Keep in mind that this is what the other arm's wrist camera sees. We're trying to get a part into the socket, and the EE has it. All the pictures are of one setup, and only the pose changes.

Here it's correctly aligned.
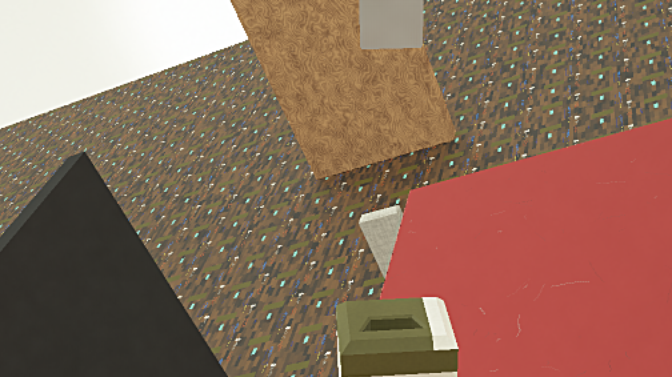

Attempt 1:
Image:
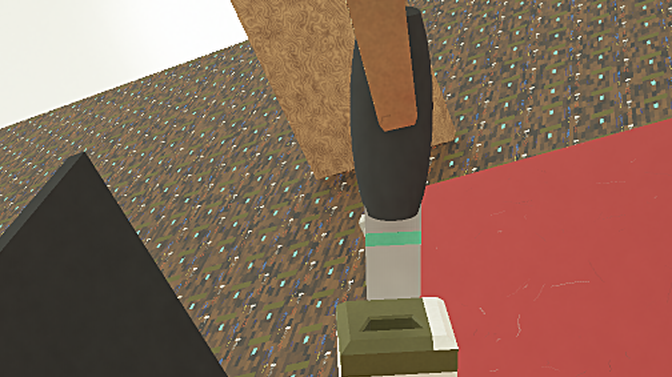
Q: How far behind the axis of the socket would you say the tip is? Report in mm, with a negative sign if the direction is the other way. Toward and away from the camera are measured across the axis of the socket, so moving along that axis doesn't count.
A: 0.3
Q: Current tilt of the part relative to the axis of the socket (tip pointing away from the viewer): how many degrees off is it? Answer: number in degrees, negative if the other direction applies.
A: 0
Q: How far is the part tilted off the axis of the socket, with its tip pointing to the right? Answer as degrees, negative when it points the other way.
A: 0
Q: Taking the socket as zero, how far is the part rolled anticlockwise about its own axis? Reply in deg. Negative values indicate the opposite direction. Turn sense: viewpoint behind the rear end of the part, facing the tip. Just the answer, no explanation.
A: 0

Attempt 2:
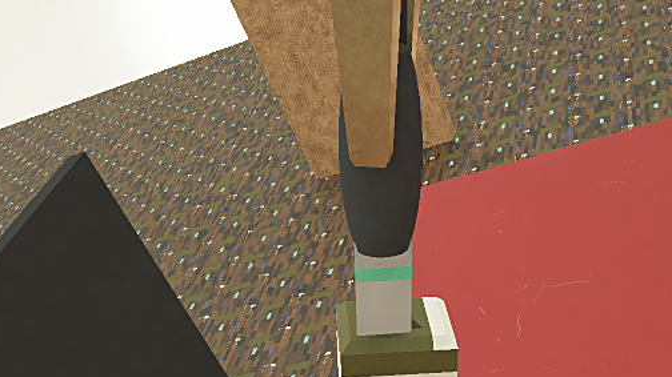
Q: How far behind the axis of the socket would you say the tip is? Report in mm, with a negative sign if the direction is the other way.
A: -5.7
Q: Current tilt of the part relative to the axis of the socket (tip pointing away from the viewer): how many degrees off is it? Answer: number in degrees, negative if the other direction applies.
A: 0
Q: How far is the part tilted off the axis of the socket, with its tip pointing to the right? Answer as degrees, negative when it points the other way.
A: 0
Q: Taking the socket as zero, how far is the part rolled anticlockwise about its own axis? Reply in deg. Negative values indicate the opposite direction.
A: 2

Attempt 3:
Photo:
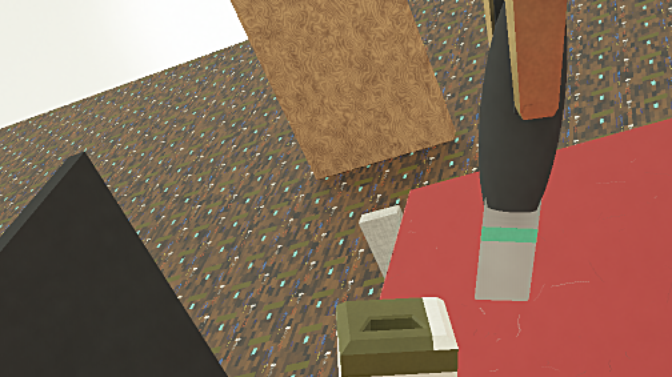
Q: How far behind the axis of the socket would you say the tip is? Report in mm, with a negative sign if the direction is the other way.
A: -3.1
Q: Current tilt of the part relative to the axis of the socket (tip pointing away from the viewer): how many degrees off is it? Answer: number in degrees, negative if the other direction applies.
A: -10
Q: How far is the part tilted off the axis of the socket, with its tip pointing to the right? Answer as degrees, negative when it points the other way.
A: -4
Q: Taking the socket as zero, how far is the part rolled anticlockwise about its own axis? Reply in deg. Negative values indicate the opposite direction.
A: 0

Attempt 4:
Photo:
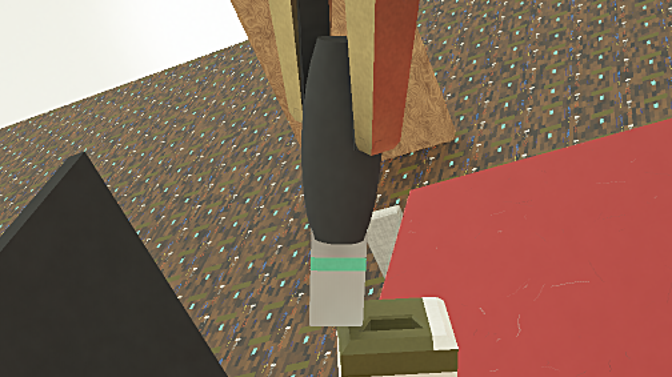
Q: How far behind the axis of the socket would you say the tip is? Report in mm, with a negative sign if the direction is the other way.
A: -1.7
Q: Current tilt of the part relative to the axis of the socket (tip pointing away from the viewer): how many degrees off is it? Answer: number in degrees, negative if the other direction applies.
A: -6
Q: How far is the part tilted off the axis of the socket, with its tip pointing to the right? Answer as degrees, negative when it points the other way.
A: -4
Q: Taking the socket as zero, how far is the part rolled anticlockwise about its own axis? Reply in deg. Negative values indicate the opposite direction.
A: 3
